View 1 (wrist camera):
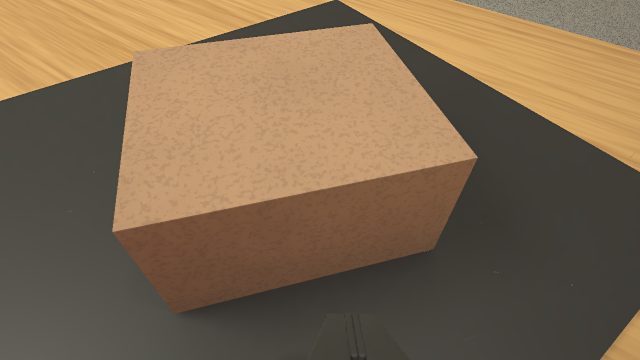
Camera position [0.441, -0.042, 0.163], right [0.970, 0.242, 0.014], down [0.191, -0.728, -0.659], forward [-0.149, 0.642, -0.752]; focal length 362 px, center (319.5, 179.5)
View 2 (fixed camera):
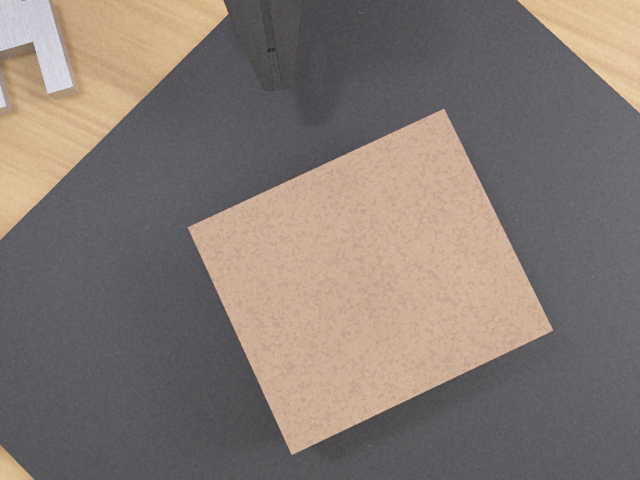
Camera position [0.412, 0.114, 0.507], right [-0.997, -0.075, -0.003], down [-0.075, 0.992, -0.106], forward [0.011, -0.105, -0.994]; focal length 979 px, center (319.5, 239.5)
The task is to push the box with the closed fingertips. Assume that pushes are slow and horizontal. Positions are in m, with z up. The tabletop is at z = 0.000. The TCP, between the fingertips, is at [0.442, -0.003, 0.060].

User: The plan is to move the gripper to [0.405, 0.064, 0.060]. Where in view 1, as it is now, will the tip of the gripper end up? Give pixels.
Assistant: [295, 143]

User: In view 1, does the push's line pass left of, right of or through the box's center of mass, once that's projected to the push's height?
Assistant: Through it

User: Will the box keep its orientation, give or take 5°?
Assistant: Yes.

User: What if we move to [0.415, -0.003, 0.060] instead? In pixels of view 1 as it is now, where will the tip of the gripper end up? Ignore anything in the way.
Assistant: [262, 298]

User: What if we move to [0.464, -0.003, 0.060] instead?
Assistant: [429, 341]

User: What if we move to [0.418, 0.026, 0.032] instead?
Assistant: [301, 260]

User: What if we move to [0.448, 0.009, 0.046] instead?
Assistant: [374, 307]
